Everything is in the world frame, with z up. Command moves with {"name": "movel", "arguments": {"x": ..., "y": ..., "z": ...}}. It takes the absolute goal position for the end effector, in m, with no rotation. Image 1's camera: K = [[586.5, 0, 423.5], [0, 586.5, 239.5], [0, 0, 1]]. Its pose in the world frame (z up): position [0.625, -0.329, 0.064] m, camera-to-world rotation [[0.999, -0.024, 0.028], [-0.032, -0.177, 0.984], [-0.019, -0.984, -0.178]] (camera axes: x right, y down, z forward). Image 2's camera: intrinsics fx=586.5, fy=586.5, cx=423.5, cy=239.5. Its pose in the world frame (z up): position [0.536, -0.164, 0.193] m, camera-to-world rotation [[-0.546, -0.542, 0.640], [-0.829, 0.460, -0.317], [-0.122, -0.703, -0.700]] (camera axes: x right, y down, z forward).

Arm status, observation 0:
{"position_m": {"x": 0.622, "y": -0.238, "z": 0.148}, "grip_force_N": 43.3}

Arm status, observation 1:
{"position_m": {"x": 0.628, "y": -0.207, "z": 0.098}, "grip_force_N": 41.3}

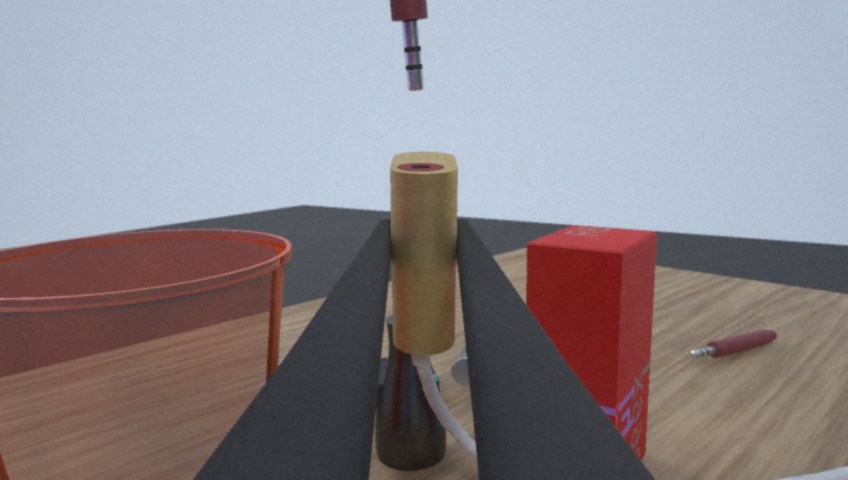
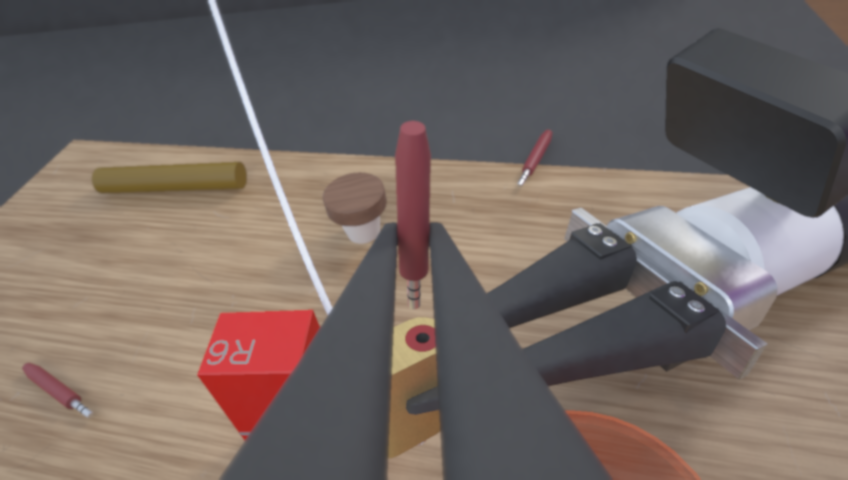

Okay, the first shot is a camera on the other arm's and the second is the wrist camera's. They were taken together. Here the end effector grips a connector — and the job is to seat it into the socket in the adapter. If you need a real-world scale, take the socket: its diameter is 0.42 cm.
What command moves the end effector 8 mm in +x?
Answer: {"name": "movel", "arguments": {"x": 0.636, "y": -0.207, "z": 0.098}}
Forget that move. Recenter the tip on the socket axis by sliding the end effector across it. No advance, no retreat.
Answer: {"name": "movel", "arguments": {"x": 0.629, "y": -0.210, "z": 0.098}}
